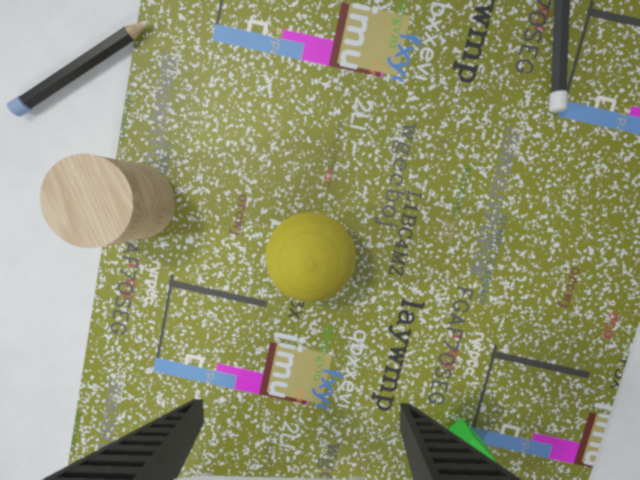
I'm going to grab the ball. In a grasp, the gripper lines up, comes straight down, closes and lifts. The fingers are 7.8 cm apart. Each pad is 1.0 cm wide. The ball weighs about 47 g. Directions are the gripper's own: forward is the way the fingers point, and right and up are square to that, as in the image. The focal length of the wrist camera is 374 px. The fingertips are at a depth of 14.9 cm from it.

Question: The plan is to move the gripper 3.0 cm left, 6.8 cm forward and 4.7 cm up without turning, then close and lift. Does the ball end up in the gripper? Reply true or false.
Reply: false

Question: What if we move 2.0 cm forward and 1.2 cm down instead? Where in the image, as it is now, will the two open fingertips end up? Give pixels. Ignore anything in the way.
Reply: [219, 410] and [390, 414]

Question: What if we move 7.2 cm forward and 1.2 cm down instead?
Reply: [244, 362] and [376, 364]

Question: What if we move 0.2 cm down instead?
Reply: [204, 416] and [399, 420]

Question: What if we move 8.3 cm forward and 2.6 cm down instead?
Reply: [248, 376] and [373, 379]

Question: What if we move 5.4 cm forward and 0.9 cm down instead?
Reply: [237, 372] and [380, 374]

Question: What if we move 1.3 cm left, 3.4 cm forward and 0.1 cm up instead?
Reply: [199, 370] and [358, 373]

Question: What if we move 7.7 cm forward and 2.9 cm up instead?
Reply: [245, 293] and [376, 295]
